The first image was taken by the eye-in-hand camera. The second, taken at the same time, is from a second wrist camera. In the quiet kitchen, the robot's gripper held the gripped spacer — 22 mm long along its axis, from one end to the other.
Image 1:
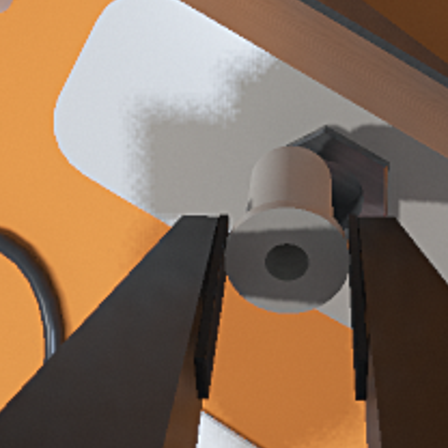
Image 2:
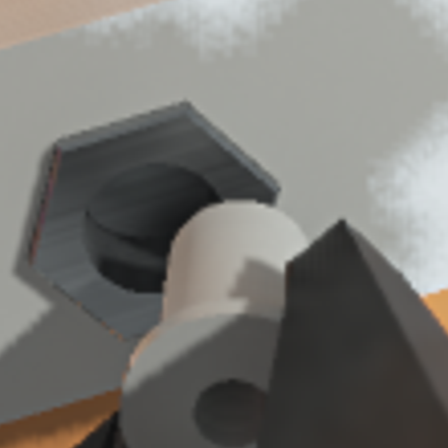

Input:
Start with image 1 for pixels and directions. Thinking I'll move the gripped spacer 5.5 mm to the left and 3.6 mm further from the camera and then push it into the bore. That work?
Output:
No. That move goes the wrong way. Swing the gripped spacer's rear end 8° to the left and 4° nearer to the camera, pivoting on its tip. Move the gripped spacer 5.5 mm to the right and 3.6 mm further from the camera. Then guide it straight in.
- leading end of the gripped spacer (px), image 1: (291, 182)
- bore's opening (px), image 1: (323, 198)
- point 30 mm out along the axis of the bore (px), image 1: (299, 285)
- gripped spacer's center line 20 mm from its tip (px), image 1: (287, 252)
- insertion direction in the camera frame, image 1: [0.11, -0.24, 0.96]
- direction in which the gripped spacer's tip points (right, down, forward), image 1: [0.00, -0.35, 0.94]
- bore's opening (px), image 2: (155, 229)
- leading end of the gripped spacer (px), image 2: (240, 266)
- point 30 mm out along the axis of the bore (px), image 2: (191, 419)
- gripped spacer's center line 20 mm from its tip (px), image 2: (234, 395)
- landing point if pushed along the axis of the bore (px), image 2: (231, 231)
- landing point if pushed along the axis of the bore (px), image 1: (296, 166)

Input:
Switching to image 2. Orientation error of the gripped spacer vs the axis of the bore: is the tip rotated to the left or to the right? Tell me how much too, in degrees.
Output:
right, 9°

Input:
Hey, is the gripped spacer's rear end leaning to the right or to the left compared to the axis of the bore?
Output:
left
